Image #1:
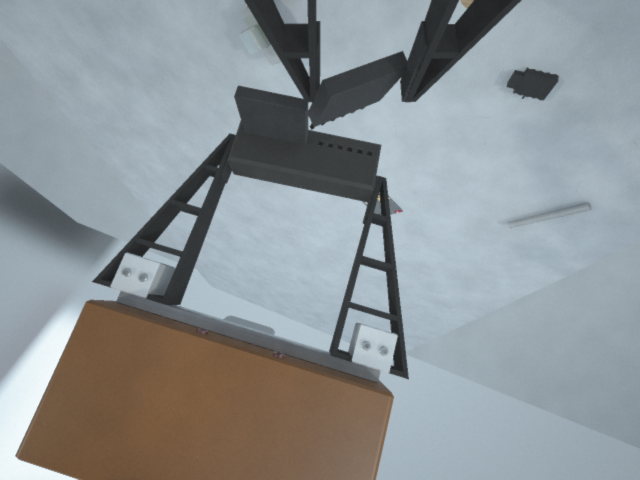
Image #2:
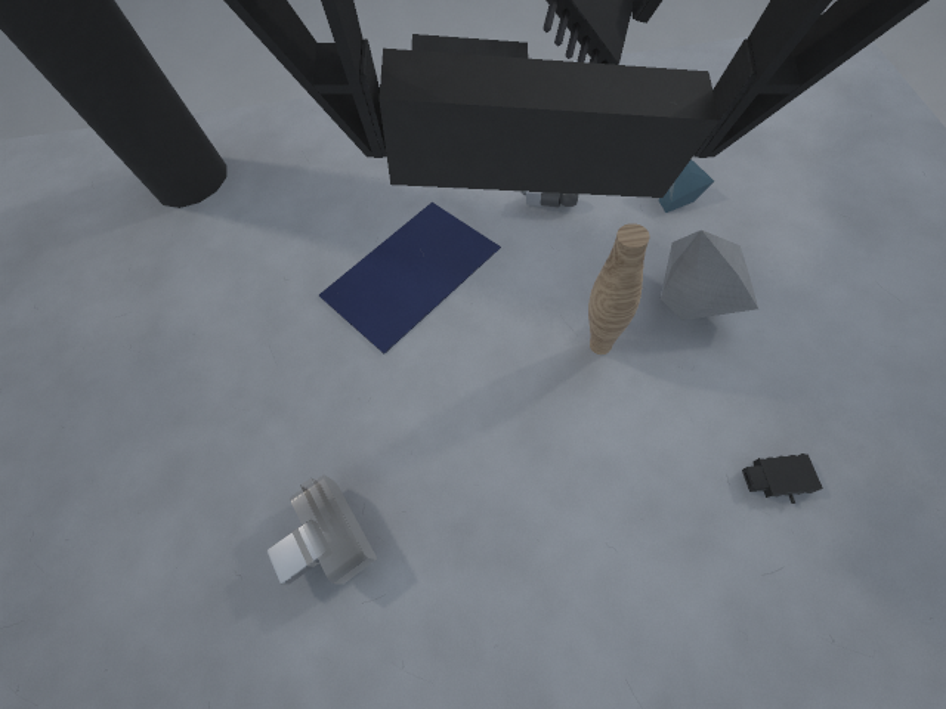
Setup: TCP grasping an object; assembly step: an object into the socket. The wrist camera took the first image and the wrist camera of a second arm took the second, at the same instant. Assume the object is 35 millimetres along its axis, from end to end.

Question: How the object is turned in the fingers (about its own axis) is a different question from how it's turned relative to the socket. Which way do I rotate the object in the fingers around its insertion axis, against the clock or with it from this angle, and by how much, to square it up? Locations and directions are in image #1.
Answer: With the clock, 25.6°
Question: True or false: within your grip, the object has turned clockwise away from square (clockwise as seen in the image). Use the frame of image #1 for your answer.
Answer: False
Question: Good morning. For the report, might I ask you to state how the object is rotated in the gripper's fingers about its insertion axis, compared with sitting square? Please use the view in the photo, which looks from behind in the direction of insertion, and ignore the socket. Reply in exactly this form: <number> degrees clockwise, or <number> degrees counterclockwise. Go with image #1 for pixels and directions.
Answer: 25.6 degrees counterclockwise
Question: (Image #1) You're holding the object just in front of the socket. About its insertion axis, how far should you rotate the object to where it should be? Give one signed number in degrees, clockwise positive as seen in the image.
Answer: +39.9°
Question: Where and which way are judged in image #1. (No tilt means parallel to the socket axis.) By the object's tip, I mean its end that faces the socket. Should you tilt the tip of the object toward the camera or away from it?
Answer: toward
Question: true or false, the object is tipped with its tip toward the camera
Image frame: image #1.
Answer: false
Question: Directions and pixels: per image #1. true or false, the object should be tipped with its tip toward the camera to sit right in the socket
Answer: true
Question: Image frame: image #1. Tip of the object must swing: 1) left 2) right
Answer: 2
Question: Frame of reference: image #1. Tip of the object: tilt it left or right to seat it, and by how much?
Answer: Right by 13.4°
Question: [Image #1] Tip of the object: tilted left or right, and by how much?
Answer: Left by 13.4°
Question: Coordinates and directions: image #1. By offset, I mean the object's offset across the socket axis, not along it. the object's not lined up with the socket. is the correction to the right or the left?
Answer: to the right
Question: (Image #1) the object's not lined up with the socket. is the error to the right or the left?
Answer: to the left
